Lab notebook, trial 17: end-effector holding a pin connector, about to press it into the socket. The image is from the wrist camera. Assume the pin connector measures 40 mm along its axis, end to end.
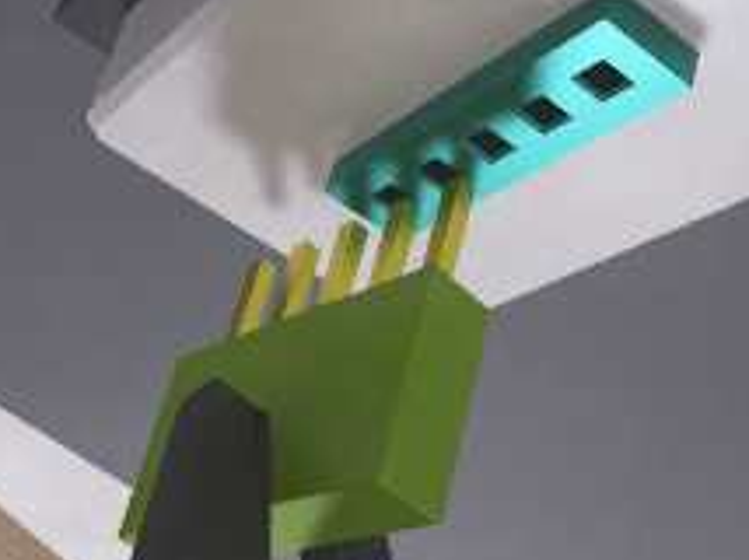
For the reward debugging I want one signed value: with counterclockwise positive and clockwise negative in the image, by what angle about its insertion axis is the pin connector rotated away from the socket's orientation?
-9°

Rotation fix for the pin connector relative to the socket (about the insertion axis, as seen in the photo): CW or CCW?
CCW

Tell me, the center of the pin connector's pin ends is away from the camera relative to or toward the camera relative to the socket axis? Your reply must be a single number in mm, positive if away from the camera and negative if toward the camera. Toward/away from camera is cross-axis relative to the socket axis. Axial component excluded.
19.8

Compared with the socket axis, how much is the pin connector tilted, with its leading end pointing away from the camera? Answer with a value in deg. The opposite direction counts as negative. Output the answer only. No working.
3

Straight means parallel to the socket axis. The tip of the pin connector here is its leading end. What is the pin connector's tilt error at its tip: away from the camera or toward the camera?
The tip is off by 3° away from the camera.
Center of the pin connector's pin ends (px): (354, 228)
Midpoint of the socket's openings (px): (488, 146)
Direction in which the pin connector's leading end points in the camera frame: [0.26, -0.86, 0.43]
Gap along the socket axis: 1.0 mm
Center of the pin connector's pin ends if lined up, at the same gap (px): (486, 154)
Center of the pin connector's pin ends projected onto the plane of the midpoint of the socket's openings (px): (357, 220)
